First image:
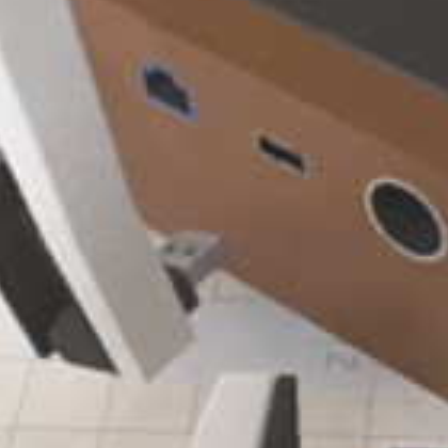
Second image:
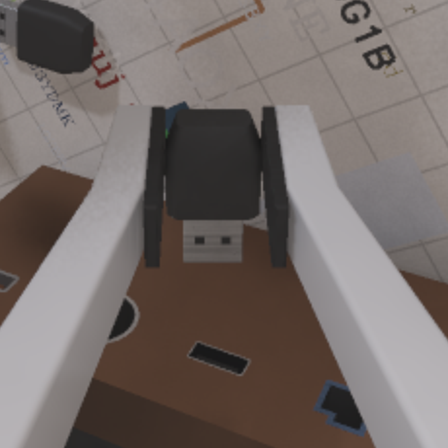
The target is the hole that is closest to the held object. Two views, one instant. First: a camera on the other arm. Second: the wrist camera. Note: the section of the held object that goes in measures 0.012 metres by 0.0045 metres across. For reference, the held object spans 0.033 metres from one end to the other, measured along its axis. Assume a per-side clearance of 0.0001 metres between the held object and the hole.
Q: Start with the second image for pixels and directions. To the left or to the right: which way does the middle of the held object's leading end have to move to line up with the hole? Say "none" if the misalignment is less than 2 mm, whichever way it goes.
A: right
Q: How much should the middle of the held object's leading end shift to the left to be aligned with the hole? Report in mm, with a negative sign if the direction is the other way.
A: -2.4
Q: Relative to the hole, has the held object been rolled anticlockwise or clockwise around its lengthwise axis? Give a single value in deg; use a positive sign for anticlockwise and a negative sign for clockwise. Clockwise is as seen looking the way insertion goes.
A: 24.7
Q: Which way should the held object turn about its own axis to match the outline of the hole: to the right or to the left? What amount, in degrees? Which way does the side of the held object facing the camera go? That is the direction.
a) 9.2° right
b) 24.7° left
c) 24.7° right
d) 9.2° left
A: b
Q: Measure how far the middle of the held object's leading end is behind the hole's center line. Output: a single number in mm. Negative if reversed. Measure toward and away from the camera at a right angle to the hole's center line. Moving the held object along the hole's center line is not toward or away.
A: 2.3
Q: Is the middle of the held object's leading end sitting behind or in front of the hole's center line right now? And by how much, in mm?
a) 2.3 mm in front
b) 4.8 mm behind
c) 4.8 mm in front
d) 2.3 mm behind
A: d
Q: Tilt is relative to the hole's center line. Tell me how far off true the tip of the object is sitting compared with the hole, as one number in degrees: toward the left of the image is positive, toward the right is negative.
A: -2.0°
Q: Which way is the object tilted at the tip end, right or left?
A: Right
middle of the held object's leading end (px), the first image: [206, 241]
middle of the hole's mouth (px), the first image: [281, 153]
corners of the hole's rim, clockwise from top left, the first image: [256, 131], [305, 157], [307, 175], [258, 149]
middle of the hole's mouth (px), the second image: [218, 358]
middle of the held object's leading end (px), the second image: [212, 256]
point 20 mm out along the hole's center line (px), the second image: [223, 282]
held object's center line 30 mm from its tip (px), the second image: [213, 129]
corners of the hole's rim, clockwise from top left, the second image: [197, 342], [249, 360], [241, 375], [188, 356]
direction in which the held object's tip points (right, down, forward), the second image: [0.00, 0.90, 0.43]
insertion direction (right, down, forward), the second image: [-0.04, 0.91, 0.42]
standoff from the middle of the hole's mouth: 24.8 mm
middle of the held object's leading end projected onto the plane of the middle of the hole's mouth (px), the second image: [207, 350]
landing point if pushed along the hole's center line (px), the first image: [294, 165]
